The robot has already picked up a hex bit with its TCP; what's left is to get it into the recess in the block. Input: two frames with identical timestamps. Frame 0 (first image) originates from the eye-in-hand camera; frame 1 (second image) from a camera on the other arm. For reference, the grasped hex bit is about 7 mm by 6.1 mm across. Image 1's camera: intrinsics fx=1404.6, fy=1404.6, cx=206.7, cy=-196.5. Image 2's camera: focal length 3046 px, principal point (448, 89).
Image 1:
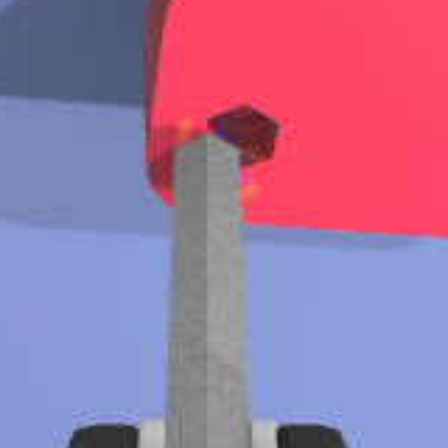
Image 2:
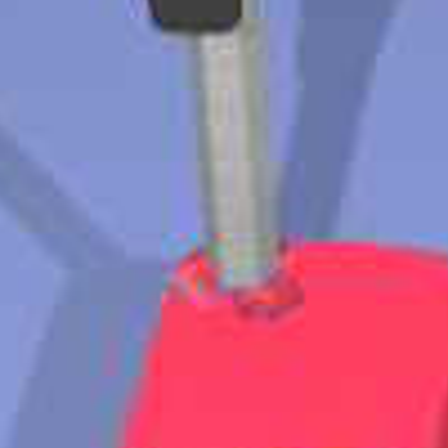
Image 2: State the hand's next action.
Swing the hex bit's back end 4° to the near side, pivoting on its tip. Turn it 8° clockwise, as seen from its back end. Move the hex bit 2 mm right and 3 mm to the near side. Then slide it straight in.
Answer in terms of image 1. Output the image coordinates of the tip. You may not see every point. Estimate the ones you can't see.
(207, 161)
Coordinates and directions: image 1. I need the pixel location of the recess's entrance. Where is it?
(240, 138)
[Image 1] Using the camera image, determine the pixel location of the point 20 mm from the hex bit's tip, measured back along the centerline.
(207, 309)
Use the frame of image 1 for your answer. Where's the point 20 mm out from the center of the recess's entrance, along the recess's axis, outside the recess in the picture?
(261, 283)
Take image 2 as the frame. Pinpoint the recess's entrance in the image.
(265, 295)
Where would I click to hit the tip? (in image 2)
(243, 271)
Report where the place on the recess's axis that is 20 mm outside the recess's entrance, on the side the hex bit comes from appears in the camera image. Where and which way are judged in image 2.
(250, 135)
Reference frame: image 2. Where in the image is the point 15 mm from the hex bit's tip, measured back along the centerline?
(233, 146)
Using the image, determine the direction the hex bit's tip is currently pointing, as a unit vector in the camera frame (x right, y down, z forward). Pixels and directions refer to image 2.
[0.03, 0.82, 0.57]
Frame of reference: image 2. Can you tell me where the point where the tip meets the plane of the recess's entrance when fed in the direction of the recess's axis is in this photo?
(243, 274)
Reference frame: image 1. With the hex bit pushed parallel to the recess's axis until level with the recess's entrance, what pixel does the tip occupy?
(206, 159)
